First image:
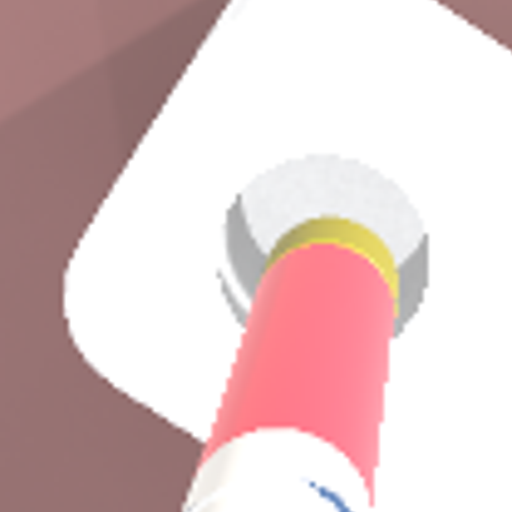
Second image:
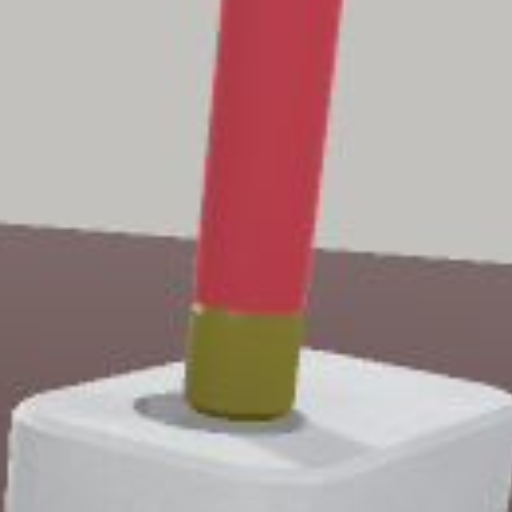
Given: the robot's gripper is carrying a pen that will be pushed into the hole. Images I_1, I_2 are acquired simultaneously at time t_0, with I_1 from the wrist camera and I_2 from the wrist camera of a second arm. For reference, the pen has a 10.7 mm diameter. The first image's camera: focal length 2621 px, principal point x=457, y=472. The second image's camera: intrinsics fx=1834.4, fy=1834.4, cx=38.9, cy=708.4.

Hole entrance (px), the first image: x=323, y=260
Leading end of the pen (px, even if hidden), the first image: x=331, y=281
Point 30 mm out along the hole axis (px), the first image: x=301, y=362
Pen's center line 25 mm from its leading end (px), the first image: x=312, y=364
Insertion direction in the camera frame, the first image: [0.00, -0.31, 0.95]
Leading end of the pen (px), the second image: x=236, y=410
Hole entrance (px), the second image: x=220, y=412
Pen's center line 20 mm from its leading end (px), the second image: x=260, y=197
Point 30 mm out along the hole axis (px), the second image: x=256, y=85
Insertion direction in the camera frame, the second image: [-0.07, 0.92, 0.38]
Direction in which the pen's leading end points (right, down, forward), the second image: [-0.07, 0.92, 0.39]
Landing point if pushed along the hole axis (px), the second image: x=236, y=412
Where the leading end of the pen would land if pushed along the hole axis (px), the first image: x=331, y=280
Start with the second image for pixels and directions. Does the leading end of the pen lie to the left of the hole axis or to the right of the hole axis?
Right
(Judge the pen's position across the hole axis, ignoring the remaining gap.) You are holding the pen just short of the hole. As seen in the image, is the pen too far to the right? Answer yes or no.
Yes
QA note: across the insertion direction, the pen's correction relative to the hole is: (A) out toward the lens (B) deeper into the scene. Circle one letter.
A
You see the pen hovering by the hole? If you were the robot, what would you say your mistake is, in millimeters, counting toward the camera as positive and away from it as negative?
-1 mm
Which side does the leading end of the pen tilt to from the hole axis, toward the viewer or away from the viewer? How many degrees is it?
0°
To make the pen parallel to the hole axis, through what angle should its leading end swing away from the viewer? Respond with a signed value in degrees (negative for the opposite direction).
0
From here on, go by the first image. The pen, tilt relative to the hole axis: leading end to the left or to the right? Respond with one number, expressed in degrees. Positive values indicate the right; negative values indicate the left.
0
